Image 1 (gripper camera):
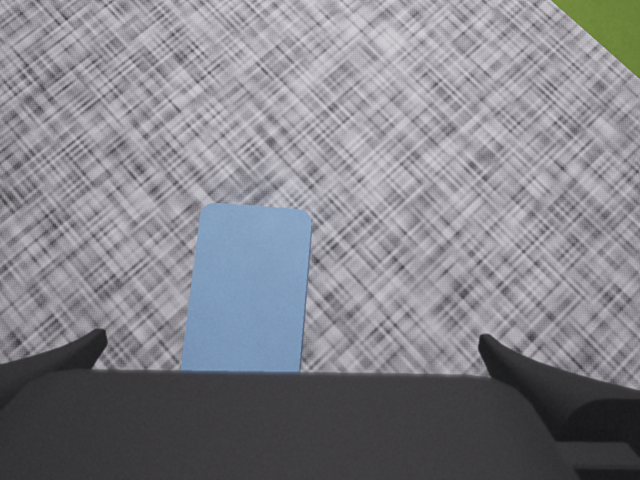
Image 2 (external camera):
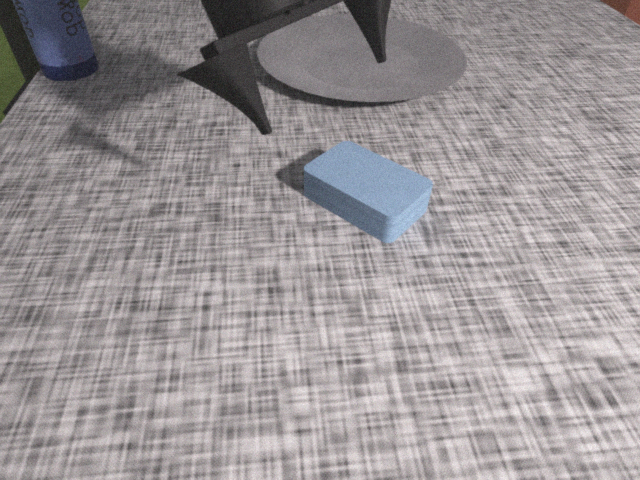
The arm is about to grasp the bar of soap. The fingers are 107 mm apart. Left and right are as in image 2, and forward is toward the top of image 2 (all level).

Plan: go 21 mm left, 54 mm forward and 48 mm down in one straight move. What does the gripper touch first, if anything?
Nothing
